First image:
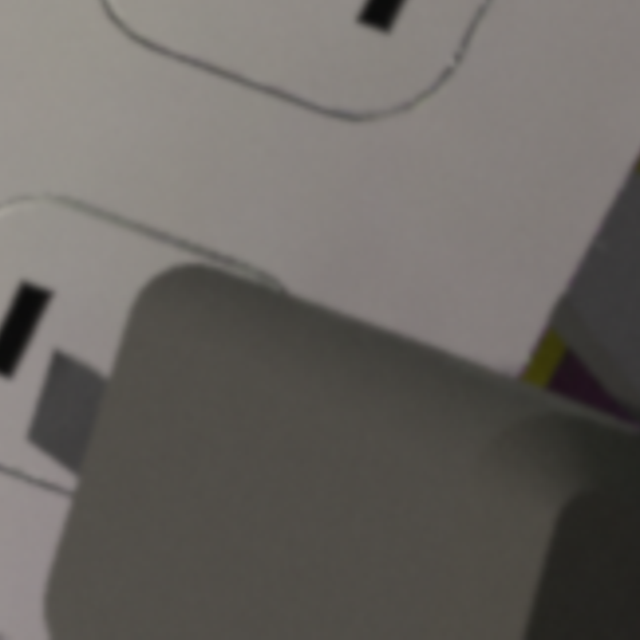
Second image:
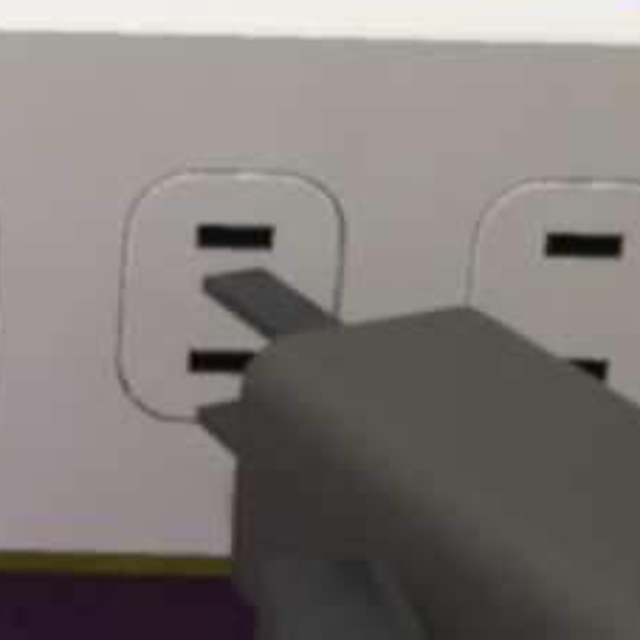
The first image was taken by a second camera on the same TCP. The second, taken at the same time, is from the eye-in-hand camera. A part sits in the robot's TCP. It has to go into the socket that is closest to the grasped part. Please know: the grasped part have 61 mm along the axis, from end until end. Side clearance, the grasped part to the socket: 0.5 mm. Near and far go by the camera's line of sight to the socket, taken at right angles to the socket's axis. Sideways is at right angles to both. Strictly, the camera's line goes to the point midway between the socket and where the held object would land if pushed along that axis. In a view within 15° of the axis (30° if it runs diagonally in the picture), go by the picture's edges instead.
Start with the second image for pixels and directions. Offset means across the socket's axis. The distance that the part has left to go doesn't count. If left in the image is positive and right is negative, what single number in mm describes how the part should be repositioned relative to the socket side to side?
-2 mm

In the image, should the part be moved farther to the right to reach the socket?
Yes

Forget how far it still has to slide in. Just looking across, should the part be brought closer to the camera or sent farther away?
closer

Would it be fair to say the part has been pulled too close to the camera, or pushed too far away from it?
pushed

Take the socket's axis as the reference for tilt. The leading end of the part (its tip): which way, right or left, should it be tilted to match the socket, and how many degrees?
Right, 19°
